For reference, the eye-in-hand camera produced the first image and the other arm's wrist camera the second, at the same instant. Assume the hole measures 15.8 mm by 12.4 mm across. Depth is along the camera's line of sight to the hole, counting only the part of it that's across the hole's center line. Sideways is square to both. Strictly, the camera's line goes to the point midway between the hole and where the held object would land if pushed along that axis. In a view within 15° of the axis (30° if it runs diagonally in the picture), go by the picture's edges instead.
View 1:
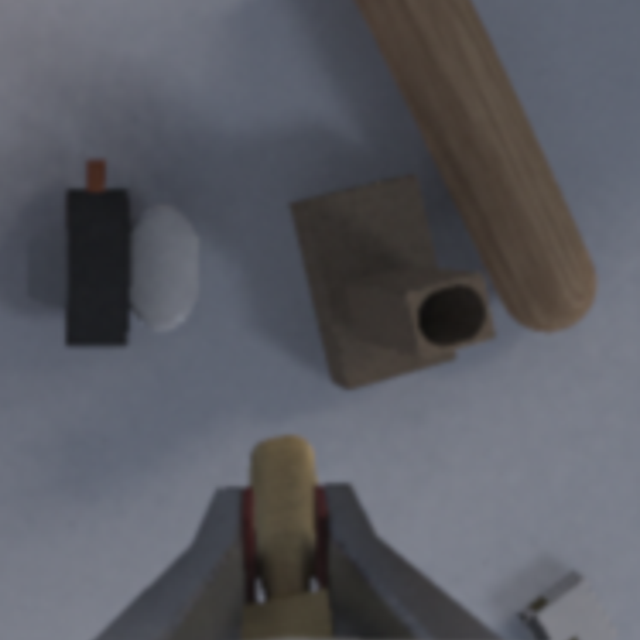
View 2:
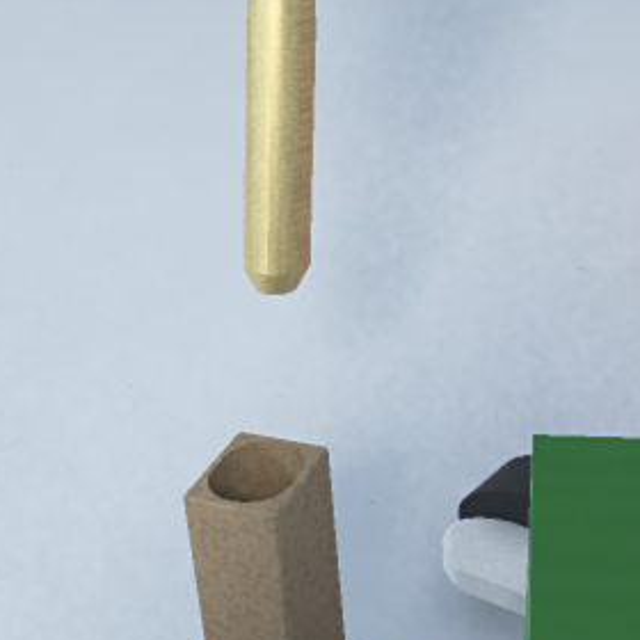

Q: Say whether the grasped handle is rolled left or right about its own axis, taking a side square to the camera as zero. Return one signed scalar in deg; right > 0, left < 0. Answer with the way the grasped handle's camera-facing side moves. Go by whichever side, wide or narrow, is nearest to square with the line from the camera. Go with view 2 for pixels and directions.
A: -27
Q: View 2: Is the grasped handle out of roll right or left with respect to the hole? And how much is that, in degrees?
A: Left, 2°
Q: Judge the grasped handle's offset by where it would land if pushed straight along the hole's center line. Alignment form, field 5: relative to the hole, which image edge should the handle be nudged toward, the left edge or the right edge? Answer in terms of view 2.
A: Left edge
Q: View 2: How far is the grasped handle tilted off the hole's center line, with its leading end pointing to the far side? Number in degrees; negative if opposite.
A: -12
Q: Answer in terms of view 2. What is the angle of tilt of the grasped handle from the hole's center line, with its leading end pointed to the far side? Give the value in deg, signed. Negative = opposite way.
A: -12
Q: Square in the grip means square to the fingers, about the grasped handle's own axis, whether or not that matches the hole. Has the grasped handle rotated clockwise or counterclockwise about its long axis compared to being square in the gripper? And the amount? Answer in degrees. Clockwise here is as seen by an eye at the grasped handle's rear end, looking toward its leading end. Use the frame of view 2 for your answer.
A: Counterclockwise, 10°
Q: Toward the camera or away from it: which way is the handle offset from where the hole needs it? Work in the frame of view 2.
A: Away
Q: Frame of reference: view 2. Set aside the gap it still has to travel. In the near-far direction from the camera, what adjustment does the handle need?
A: Move it nearer the camera.
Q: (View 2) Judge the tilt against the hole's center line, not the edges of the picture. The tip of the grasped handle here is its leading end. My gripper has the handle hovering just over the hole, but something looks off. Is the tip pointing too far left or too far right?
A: Too far left.
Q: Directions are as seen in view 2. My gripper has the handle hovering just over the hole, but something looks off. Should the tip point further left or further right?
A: Further right.
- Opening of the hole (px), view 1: [451, 315]
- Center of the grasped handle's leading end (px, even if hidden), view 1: [281, 454]
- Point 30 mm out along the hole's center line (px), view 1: [511, 327]
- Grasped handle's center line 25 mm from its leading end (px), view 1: [283, 487]
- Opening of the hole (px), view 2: [256, 471]
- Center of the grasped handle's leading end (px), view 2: [276, 289]
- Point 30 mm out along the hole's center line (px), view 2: [234, 283]
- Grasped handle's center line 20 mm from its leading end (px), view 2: [278, 167]
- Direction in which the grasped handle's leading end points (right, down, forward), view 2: [-0.07, 0.93, 0.36]
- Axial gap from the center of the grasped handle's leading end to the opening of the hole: 4.8 mm
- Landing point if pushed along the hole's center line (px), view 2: [279, 314]
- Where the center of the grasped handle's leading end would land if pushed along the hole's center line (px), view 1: [276, 449]
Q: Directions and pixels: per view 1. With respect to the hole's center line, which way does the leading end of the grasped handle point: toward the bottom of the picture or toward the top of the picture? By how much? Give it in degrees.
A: Up, 8°
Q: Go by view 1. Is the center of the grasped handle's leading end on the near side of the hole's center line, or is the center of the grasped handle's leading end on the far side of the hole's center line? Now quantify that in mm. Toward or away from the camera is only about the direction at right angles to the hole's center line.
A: Near side, 24.6 mm
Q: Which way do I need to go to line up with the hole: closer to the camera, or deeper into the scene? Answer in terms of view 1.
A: Deeper into the scene.
